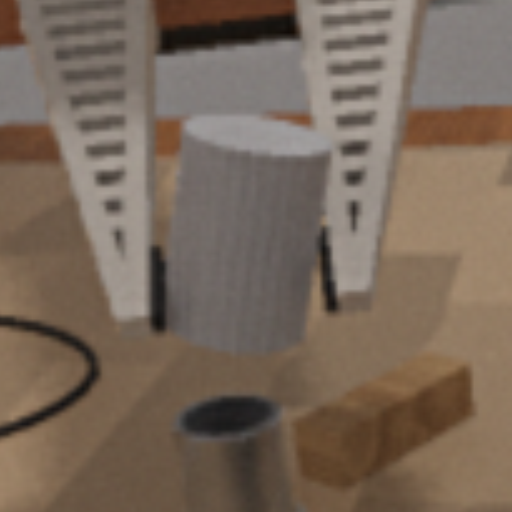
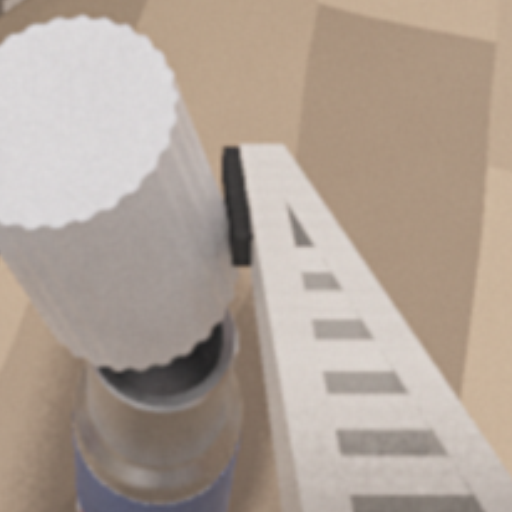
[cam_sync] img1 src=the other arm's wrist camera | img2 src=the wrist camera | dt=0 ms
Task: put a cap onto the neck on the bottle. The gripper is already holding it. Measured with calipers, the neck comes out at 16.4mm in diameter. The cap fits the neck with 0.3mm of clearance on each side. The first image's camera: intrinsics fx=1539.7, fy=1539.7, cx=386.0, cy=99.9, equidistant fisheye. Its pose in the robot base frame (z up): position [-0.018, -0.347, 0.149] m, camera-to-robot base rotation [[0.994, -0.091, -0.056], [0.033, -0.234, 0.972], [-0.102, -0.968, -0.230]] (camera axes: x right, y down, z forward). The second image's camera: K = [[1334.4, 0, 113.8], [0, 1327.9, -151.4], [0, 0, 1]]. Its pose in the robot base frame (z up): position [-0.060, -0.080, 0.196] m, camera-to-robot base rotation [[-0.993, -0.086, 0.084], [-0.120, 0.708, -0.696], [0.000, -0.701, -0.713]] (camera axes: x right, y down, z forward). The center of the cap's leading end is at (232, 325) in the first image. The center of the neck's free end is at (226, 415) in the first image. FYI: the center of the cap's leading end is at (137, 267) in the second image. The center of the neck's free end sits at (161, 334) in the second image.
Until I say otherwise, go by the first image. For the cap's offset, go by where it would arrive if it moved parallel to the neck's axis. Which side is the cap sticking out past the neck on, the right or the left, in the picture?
right
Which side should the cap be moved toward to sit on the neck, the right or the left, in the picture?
left
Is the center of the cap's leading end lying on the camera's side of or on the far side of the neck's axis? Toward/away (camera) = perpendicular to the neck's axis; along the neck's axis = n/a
camera's side
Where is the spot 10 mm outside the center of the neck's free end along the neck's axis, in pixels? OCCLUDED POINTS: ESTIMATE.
(217, 352)
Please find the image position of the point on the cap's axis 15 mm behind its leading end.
(245, 226)
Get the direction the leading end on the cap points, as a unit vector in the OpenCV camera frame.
[-0.15, 0.97, 0.20]
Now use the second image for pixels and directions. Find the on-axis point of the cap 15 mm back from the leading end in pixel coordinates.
(98, 193)
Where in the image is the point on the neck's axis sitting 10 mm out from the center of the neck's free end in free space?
(164, 291)
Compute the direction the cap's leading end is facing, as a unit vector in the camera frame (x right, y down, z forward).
[0.25, 0.68, 0.69]
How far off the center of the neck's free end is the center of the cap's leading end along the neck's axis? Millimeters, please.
14 mm
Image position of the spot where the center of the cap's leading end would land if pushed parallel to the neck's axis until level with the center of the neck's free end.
(135, 329)
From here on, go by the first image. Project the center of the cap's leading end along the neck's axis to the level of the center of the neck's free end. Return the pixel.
(245, 414)
